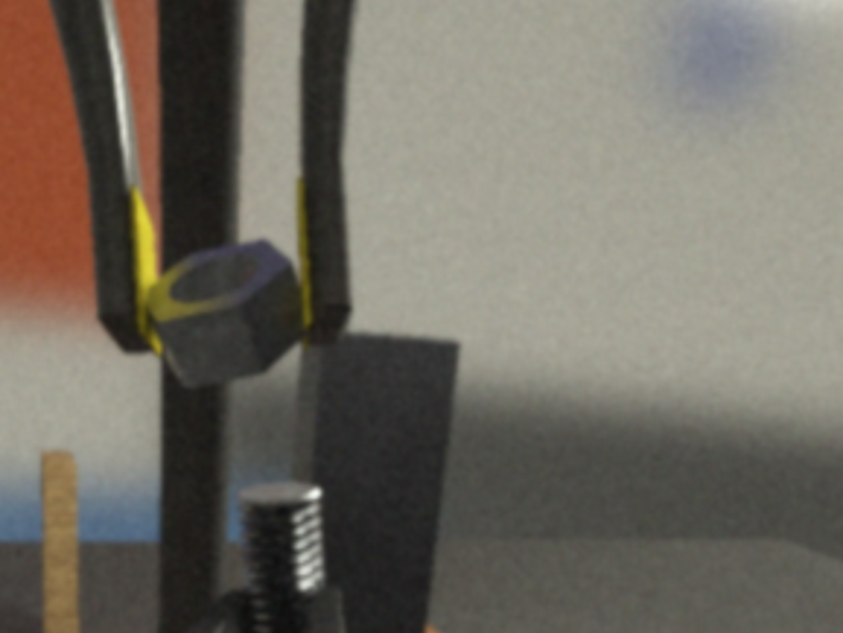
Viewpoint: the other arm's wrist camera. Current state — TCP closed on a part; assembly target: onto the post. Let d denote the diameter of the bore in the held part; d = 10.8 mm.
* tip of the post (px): [277, 491]
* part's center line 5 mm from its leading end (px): [224, 307]
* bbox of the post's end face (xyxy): [236, 482, 319, 500]
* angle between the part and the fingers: 42°
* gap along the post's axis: 15.7 mm
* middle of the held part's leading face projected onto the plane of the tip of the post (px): [248, 479]
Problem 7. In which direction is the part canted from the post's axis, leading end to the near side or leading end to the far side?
far side
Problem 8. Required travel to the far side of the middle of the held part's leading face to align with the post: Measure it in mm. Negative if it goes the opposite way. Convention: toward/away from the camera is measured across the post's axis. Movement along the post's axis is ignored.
-7.7
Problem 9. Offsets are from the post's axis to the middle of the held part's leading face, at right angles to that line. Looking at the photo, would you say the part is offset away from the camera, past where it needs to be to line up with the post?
Yes
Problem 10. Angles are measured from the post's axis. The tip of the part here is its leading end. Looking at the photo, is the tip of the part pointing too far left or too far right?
It's pointing too far right.
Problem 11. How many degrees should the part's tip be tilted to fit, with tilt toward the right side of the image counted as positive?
-15°
